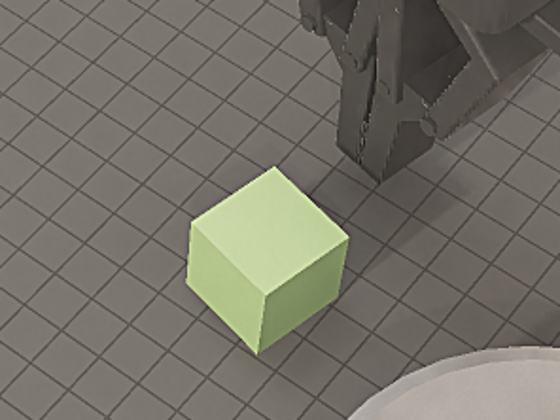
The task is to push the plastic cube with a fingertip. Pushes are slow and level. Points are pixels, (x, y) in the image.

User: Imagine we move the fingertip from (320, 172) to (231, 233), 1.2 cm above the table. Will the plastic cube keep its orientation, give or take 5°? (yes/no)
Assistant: no
